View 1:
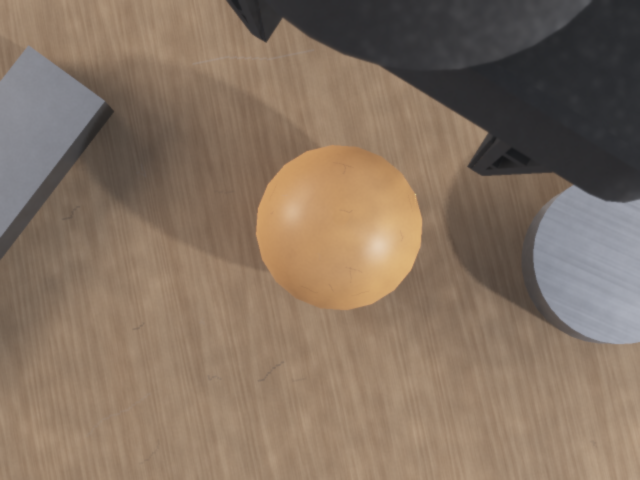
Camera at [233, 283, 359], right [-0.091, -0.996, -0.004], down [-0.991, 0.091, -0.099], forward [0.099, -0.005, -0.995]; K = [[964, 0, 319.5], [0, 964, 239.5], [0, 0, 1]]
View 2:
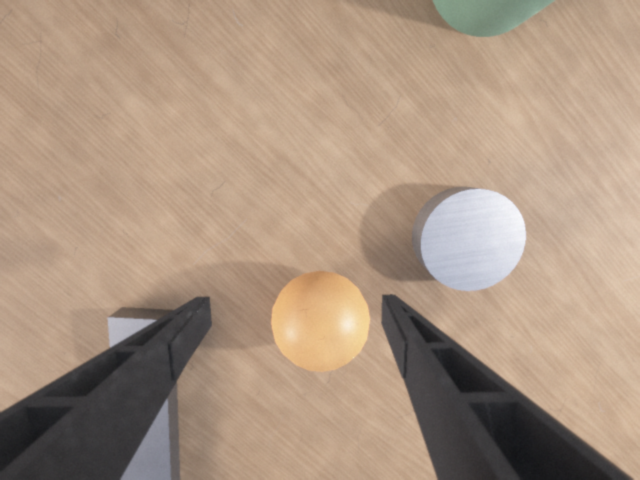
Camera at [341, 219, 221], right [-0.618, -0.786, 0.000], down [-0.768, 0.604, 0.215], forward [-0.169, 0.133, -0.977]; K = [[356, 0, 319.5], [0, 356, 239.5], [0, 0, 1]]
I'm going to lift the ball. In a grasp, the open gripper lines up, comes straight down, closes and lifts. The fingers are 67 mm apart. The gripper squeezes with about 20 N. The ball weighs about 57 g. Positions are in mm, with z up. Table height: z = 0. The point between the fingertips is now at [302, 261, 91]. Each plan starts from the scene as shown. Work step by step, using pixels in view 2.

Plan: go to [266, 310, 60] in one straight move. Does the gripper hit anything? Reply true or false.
Path of the gripper's tip: [296, 310] to [269, 392]
Height above the table: 91 mm to 60 mm
Nothing is in the way.
Answer: false

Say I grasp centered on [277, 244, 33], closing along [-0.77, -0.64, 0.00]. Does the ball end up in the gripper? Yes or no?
Open fingertips: [295, 269] and [413, 293]
Their height above the table: 33 mm
Way in: clear.
The fingers overlap it by 12 mm from their tips.
They only catch its edge, so the first finger pushes it aside.
Answer: No

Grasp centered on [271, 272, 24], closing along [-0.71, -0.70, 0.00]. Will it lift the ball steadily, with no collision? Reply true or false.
Open fingertips: [265, 306] and [377, 319]
Their height above the table: 24 mm
Way in: clear.
The fingers overlap it by 32 mm from their tips.
Width at the pads: 55 mm
Once gripped, the pads press on it head-on.
Weight: about 57 g
Center of mass: [320, 319], 3 mm horizontally from the middle of where it's gripped
The pads can hold that.
Answer: true

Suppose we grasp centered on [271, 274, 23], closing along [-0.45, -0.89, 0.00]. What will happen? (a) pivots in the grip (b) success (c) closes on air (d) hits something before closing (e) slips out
Open fingertips: [265, 324] and [375, 303]
Their height above the table: 23 mm
Way in: clear.
The fingers overlap it by 34 mm from their tips.
Width at the pads: 56 mm
Once gripped, the pads press on it head-on.
Weight: about 57 g
Center of mass: [320, 319], 1 mm horizontally from the middle of where it's gripped
The pads can hold that.
Answer: b

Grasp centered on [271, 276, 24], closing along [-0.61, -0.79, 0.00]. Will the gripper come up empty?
Open fingertips: [260, 318] and [372, 317]
Their height above the table: 24 mm
Way in: clear.
The fingers overlap it by 32 mm from their tips.
Width at the pads: 56 mm
Once gripped, the pads press on it head-on.
Weight: about 57 g
Center of mass: [320, 319], 1 mm horizontally from the middle of where it's gripped
The pads can hold that.
Answer: No
